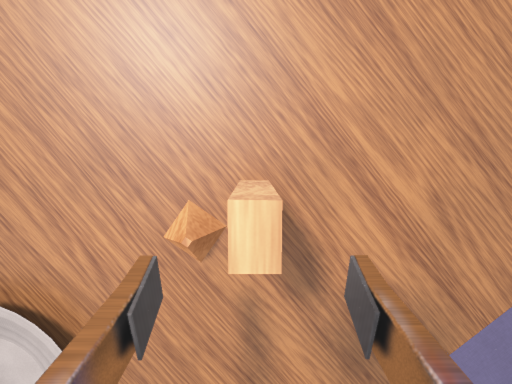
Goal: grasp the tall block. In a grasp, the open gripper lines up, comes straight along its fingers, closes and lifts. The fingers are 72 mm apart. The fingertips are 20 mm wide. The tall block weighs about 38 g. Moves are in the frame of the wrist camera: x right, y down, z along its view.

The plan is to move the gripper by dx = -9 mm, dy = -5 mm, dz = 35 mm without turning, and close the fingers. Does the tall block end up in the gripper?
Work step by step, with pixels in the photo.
Open fingertips: [162, 248] and [309, 247]
Their height above the table: 72 mm
Way in: clear.
The fingers overlap it by 27 mm from their tips.
Width at the pads: 22 mm
Once gripped, the pads press on it head-on.
Weight: about 38 g
Center of mass: [254, 213]
The pads can hold that.
Answer: Yes

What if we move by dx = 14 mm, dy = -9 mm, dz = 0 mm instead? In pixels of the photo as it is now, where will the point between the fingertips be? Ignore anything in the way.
[288, 254]

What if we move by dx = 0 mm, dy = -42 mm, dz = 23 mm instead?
[254, 171]

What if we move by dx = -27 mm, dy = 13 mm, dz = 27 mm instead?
[196, 288]
